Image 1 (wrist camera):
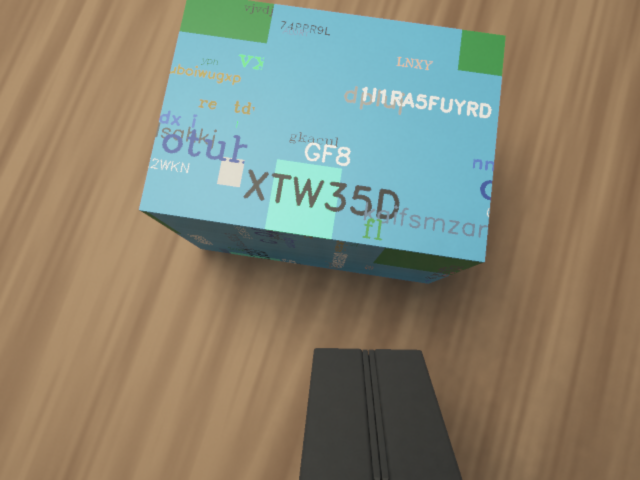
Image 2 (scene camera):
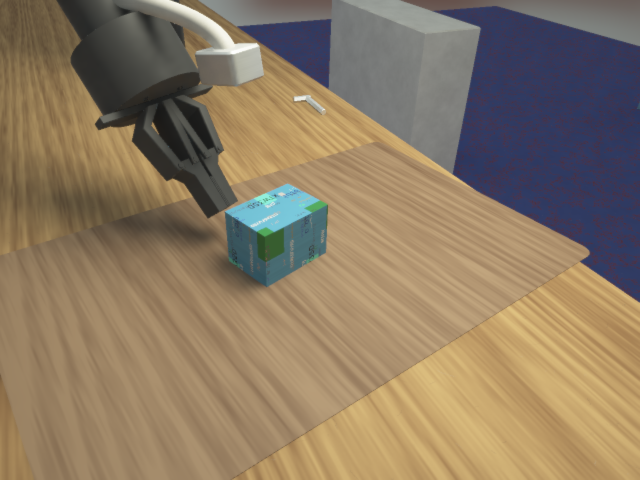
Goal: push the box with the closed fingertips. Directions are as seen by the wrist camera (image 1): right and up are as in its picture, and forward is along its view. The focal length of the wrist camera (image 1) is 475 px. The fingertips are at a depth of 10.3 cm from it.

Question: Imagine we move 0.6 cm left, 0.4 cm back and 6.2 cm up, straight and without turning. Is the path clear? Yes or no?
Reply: No

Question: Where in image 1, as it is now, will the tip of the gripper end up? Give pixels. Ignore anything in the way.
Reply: (338, 91)
